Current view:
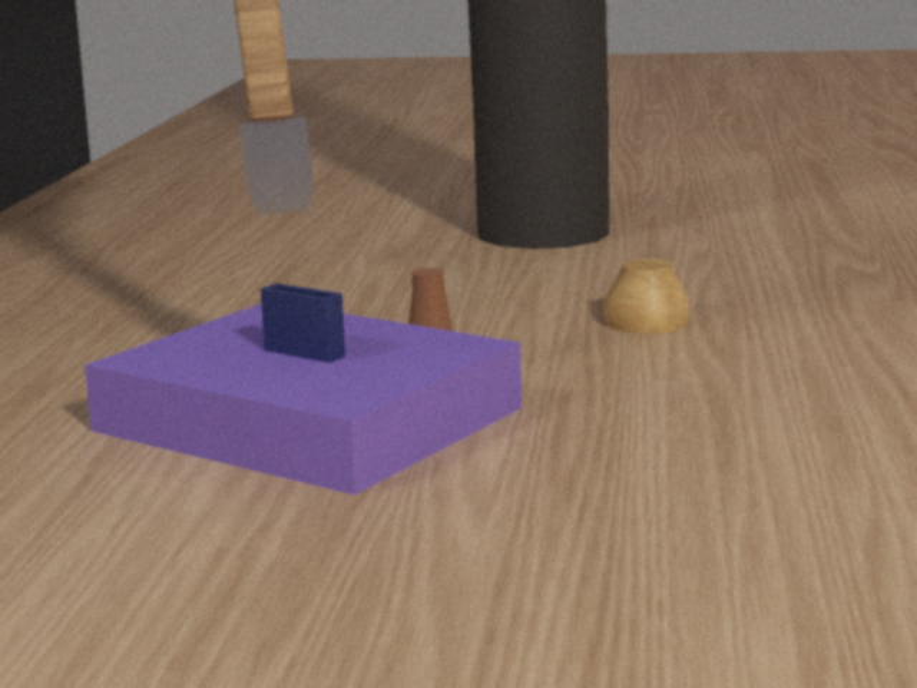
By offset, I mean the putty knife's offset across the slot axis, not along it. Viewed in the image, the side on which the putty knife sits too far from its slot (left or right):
Left
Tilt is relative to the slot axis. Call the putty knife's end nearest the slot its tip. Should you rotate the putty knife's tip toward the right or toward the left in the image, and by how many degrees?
Toward the left, 4°
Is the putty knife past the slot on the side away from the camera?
Yes
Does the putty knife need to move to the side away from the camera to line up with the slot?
No
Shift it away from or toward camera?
Toward
